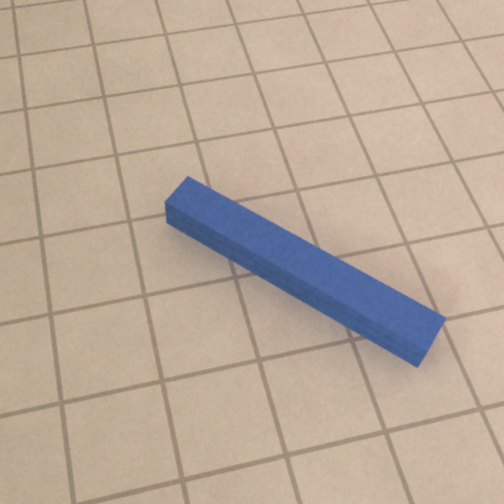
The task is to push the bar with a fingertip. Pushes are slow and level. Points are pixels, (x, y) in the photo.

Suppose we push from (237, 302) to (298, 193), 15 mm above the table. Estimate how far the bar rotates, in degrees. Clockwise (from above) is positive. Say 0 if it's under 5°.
38

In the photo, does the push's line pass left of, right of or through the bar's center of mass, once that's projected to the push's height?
Left of it

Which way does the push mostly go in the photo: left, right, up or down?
up
